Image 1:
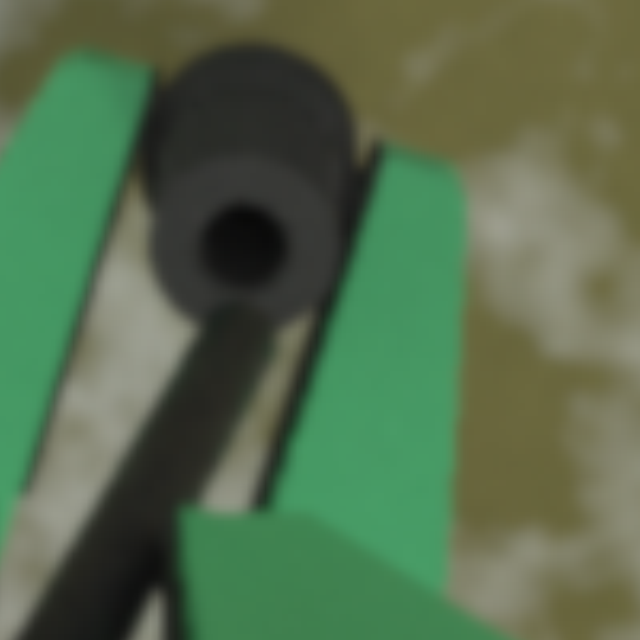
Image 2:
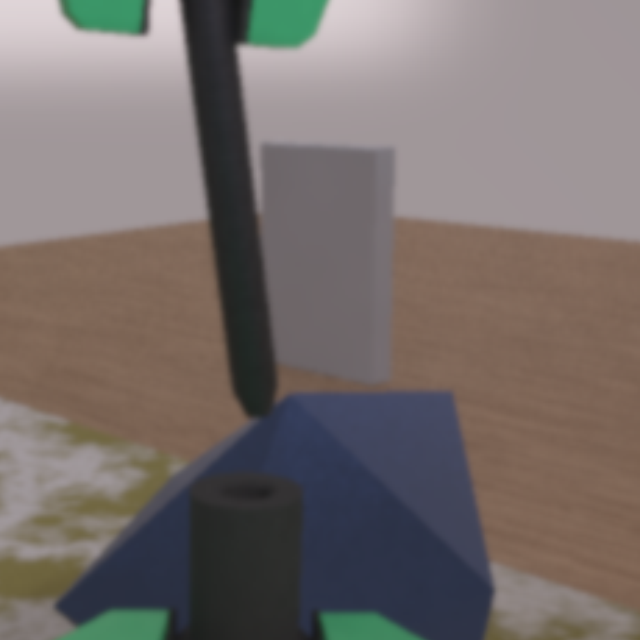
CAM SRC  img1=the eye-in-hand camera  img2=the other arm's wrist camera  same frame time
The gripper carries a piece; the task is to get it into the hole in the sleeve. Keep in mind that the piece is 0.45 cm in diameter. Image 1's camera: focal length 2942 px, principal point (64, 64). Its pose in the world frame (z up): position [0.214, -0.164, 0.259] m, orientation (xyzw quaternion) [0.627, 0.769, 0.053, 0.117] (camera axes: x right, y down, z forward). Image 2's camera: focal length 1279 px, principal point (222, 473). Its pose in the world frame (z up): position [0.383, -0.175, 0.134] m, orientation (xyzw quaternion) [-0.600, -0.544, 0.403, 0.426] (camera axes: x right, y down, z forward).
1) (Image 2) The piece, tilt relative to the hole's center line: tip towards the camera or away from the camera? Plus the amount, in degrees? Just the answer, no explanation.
away, 2.5°
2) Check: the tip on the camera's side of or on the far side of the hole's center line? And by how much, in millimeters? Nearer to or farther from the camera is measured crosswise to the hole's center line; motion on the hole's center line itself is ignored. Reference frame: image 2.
camera's side, 1.7 mm
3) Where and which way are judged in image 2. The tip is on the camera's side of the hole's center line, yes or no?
yes
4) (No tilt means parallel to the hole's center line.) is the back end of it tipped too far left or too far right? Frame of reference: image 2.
left
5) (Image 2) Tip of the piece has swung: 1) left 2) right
2
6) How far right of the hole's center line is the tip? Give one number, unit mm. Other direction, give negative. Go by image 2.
1.0
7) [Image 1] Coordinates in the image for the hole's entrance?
(242, 247)
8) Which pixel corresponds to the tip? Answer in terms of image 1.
(246, 324)
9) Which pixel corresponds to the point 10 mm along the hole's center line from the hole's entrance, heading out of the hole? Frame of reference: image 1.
(238, 301)
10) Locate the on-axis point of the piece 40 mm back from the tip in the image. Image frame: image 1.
(89, 613)
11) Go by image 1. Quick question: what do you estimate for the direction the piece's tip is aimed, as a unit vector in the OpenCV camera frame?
[0.23, -0.23, 0.95]
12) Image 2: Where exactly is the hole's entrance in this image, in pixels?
(246, 489)
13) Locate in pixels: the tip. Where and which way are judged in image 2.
(258, 414)
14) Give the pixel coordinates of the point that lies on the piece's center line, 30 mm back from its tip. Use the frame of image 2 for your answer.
(216, 85)
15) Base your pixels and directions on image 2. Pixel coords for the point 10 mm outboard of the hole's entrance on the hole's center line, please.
(248, 390)
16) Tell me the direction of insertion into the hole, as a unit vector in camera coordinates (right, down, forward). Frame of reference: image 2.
[-0.01, 0.95, 0.31]
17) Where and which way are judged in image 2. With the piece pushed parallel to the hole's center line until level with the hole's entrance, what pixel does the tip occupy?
(256, 495)
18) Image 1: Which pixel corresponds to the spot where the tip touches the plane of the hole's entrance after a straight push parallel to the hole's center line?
(250, 280)
